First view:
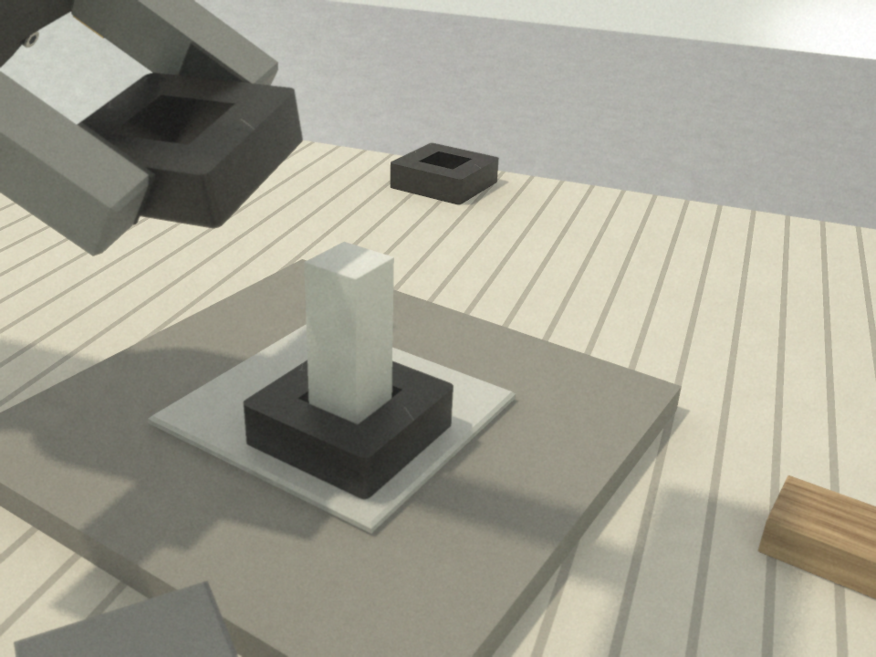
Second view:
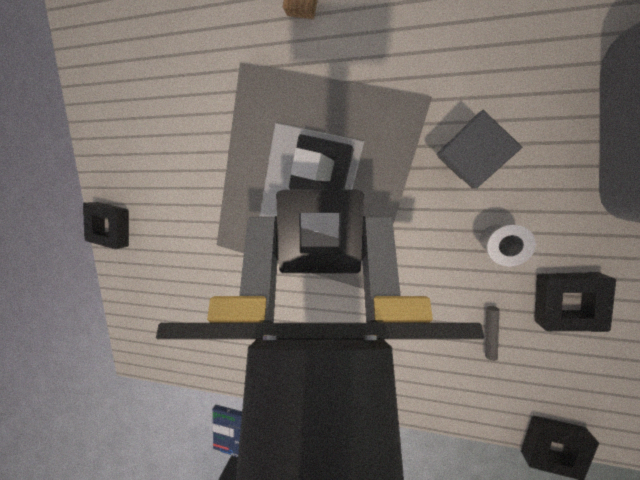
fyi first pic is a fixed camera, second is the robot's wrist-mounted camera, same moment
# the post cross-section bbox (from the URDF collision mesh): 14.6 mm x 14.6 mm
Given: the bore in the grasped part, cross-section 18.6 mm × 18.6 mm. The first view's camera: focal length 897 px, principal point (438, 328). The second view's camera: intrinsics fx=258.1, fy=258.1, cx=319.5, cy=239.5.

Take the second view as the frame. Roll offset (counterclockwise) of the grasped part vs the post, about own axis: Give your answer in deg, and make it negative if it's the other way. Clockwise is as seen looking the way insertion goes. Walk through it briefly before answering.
Across its leading end, its midline runs from (281, 228) to (358, 228)
Matched to the post, that would run from (282, 219) to (357, 236)
So it's rolled about 13° counterclockwise
=> 13
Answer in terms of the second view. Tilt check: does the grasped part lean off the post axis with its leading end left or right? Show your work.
Leading end at (319, 228)
10 mm back along its center line: (319, 232)
If it were straight, that would be at (315, 232)
The difference has a component of 4.4 px right
At about 2.13 px/mm, that's 4.4 / 2.13 = 2.1 mm
Its tail end leans asin(2.1 / 10) = 12° that way, so its leading end points left
=> Left
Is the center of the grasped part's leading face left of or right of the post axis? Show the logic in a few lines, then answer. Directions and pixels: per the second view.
Leading end at (319, 228), post at (305, 164)
Gap along the axis ≈ 20.2 mm
Pushed straight on, it lands at (327, 222)
Its miss has a component of 21.6 px right
Scale that way ≈ 1.73 px/mm
Offset = 21.6 / 1.73 = 12.5 mm
=> Right
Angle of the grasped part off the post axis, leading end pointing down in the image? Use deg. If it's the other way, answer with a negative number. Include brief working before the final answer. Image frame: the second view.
Leading end at (319, 228)
10 mm back along its center line: (319, 232)
If it were straight, that would be at (315, 232)
The difference has a component of 0.6 px down in the image
At about 2.14 px/mm, that's 0.6 / 2.14 = 0.3 mm
Its tail end leans asin(0.3 / 10) = 2° that way, so its leading end points up in the image
=> -2
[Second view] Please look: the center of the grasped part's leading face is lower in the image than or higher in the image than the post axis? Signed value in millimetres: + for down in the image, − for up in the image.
32.3
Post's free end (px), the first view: (349, 259)
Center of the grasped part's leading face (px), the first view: (187, 170)
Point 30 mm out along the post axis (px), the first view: (348, 130)
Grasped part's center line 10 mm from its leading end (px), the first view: (176, 128)
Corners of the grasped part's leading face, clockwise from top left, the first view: (59, 203), (162, 120), (306, 139), (219, 230)
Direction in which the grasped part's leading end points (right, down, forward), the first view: [0.06, 0.77, 0.64]
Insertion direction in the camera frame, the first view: [-0.04, 0.87, 0.49]
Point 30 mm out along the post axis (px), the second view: (287, 159)
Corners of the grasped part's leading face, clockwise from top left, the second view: (280, 189), (359, 189), (357, 264), (282, 264)
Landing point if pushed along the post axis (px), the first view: (196, 255)
